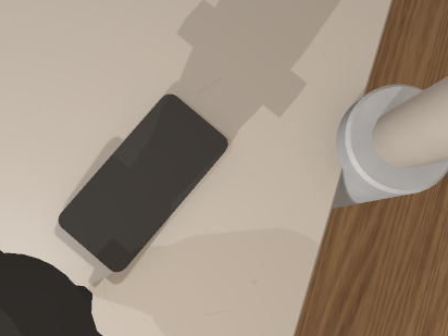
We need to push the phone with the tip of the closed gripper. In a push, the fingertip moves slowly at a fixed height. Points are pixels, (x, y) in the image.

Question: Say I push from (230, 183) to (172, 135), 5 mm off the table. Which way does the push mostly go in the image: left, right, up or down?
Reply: left

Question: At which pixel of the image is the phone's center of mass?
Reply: (144, 182)

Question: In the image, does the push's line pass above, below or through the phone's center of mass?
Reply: Above it

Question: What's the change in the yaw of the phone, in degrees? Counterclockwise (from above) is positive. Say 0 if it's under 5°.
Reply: 27
